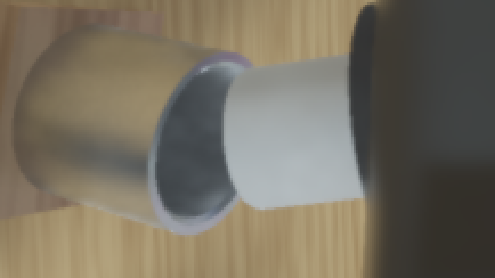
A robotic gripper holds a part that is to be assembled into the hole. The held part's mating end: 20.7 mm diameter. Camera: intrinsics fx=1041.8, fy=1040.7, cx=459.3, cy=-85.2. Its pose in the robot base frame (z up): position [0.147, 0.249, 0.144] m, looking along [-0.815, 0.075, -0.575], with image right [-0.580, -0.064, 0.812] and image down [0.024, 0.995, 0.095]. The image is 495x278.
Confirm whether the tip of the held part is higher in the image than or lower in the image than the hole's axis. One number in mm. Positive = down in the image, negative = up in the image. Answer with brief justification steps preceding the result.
Leading end at [252, 138], hole at [212, 142]
Gap along the axis ≈ 5.6 mm
Pushed straight in, it lands at [222, 130]
Its miss has a component of 14.0 px up in the image
Scale that way ≈ 6.91 px/mm
Offset = 14.0 / 6.91 = 2.0 mm
=> -2.0
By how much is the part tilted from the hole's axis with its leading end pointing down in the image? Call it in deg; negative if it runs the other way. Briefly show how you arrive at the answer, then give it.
Leading end at [252, 138]
10 mm back along its center line: [315, 129]
If it were straight, that would be at [308, 152]
The difference has a component of 23.9 px up in the image
At about 7.07 px/mm, that's 23.9 / 7.07 = 3.4 mm
Its rear end leans asin(3.4 / 10) = 20° that way, so its leading end points down in the image
=> +20
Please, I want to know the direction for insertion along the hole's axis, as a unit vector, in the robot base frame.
[0.17, -0.03, -0.98]
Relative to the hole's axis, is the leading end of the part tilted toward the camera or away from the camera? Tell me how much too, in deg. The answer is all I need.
8 degrees toward
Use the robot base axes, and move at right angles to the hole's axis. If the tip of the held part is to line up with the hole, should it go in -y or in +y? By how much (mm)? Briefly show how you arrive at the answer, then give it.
Move down in the image ≈ 2.0 mm, along [0.37, 0.93, 0.04]
Move away from the camera ≈ -1.6 mm, along [-0.91, 0.37, -0.17]
y: 2.0 × 0.93 + -1.6 × 0.37 = 1.3 mm
=> 1.3 mm +y
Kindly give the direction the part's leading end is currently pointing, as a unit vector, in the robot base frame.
[0.41, 0.24, -0.88]
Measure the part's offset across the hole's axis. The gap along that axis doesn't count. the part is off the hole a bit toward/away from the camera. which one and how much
away, 1.6 mm
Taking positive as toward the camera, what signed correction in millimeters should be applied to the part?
+1.6 mm
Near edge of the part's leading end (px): [223, 126]
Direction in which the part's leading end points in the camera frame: [-0.97, 0.16, 0.19]
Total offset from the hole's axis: 2.6 mm
